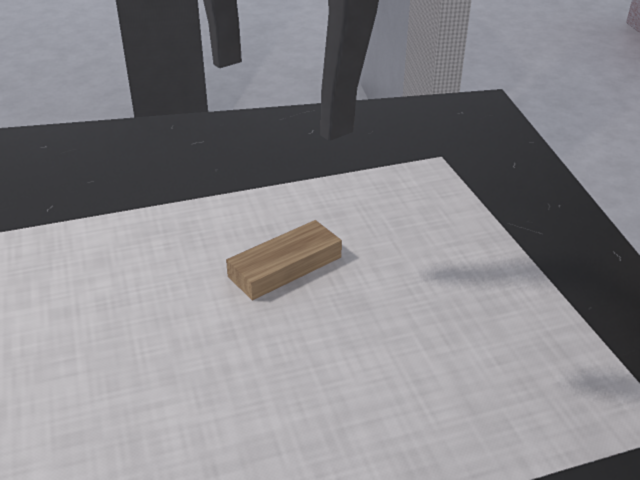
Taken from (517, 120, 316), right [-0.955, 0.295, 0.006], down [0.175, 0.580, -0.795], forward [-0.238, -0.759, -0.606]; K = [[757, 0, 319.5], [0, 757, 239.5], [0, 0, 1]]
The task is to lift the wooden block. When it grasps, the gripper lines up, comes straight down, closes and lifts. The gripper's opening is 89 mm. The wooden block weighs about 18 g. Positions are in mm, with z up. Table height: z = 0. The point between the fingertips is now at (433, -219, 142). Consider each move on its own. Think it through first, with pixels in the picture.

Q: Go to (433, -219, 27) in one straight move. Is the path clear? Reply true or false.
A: Path of the gripper's tip: (277, 95) to (283, 271)
Height above the table: 142 mm to 27 mm
Nothing is in the way.
Answer: true

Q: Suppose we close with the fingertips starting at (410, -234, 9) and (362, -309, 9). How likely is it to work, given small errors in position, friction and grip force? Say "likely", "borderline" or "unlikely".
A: Open fingertips: (313, 272) and (347, 196)
Their height above the table: 9 mm
Way in: clear.
The fingers overlap it by 6 mm from their tips.
They meet a corner or a slope.
That's too steep for friction to hold.
Answer: unlikely

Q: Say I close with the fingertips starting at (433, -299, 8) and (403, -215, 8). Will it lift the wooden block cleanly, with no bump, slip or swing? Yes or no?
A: Open fingertips: (254, 222) and (333, 290)
Their height above the table: 8 mm
Way in: clear.
The fingers overlap it by 7 mm from their tips.
Width at the pads: 28 mm
Once gripped, the pads press on it head-on.
Weight: about 18 g
Center of mass: (285, 258), 5 mm horizontally from the middle of where it's gripped
The pads can hold that.
Answer: Yes

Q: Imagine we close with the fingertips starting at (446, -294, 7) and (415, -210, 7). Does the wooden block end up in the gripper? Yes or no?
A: Open fingertips: (238, 230) and (316, 300)
Their height above the table: 7 mm
Way in: clear.
The fingers overlap it by 8 mm from their tips.
Width at the pads: 28 mm
Once gripped, the pads press on it head-on.
Weight: about 18 g
Center of mass: (285, 258), 8 mm horizontally from the middle of where it's gripped
The pads can hold that.
Answer: Yes

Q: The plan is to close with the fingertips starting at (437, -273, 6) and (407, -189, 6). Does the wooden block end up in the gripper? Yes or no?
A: Open fingertips: (258, 247) and (341, 321)
Their height above the table: 6 mm
Way in: clear.
The fingers overlap it by 9 mm from their tips.
Width at the pads: 28 mm
Once gripped, the pads press on it head-on.
Weight: about 18 g
Center of mass: (285, 258), 7 mm horizontally from the middle of where it's gripped
The pads can hold that.
Answer: Yes

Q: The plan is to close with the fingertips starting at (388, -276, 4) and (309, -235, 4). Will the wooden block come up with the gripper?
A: Open fingertips: (326, 234) and (457, 249)
Their height above the table: 4 mm
Way in: a finger hits the wooden block at (316, 220).
Answer: No.

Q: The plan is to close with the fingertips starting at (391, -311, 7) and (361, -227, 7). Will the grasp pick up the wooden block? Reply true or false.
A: Open fingertips: (307, 204) and (389, 266)
Their height above the table: 7 mm
Way in: clear.
Between the pads: nothing. They close 6 mm to the side of it.
Answer: false

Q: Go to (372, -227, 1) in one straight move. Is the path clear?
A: Path of the gripper's tip: (277, 95) to (372, 277)
Height above the table: 142 mm to 1 mm
After 140 mm, a finger hits the wooden block at (319, 223).
Answer: No.
